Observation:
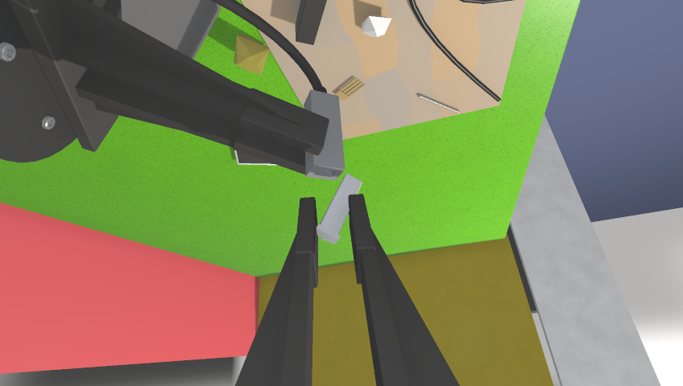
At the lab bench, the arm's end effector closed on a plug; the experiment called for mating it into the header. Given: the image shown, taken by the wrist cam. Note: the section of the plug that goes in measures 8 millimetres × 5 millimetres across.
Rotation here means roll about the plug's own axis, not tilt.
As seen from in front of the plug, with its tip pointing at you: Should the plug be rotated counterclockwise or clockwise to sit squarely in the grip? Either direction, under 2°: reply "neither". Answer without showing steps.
Clockwise

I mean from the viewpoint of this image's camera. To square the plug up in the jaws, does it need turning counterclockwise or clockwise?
Counterclockwise

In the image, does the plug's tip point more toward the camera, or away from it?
Away
